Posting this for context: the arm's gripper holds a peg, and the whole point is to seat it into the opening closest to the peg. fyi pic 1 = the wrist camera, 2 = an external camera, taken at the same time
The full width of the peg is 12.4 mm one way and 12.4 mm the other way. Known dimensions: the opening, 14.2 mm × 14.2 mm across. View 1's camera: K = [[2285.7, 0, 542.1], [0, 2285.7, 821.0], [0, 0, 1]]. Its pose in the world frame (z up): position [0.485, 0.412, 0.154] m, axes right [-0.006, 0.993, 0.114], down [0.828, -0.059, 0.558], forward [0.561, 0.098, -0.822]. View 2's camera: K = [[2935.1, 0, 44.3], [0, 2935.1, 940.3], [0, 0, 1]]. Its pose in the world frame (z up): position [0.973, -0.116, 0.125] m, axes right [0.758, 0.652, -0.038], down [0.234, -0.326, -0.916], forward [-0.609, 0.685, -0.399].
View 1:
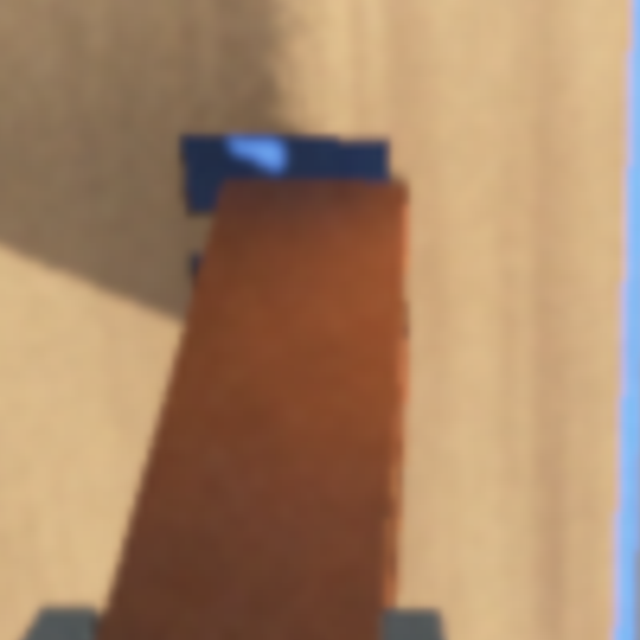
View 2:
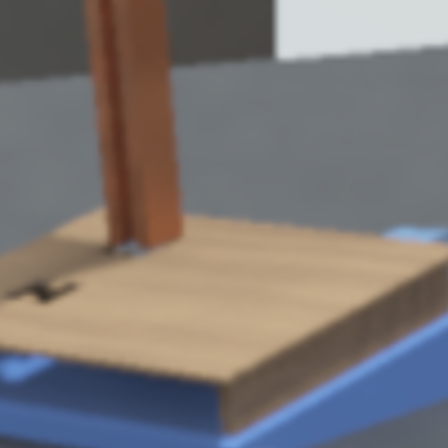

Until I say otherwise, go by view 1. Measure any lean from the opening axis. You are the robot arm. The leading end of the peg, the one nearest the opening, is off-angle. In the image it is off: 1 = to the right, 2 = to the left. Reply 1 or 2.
2
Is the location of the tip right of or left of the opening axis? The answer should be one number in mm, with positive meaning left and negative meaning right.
-3
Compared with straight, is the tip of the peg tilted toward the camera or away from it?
The tip is tilted 2° away from the camera.
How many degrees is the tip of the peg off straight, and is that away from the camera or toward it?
2°, away from the camera
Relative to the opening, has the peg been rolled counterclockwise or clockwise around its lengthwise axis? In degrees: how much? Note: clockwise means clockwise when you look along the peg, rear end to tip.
Clockwise, 1°
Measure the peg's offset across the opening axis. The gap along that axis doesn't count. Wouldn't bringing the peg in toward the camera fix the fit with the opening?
Yes
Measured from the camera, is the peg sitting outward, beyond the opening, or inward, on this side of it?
Outward
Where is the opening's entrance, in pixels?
(289, 237)
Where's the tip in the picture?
(319, 267)
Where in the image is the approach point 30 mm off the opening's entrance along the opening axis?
(229, 418)
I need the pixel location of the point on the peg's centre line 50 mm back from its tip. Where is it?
(268, 605)
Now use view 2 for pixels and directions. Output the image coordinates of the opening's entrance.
(135, 246)
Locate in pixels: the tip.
(146, 241)
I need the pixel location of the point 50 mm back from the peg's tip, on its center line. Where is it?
(126, 18)
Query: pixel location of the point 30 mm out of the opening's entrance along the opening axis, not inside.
(120, 115)
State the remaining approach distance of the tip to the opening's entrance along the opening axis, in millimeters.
1 mm
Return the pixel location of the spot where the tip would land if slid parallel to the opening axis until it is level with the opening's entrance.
(146, 244)
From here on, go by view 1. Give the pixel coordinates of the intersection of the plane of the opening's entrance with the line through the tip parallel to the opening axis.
(320, 264)
